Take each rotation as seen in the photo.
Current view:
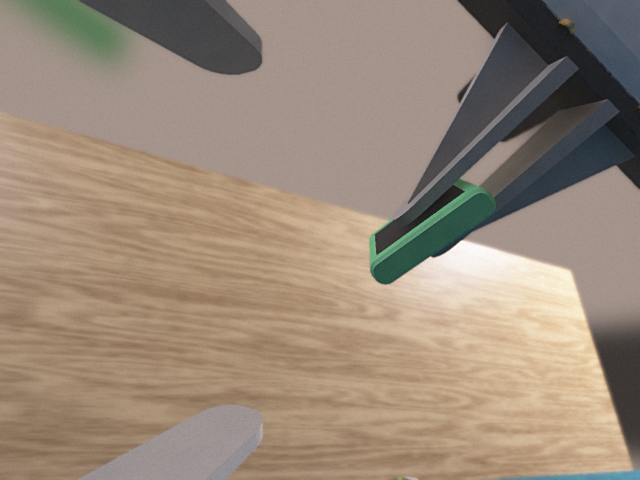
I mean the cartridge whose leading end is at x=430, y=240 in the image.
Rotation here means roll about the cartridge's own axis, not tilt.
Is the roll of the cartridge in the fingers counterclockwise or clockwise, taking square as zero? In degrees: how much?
Clockwise, 7.3°
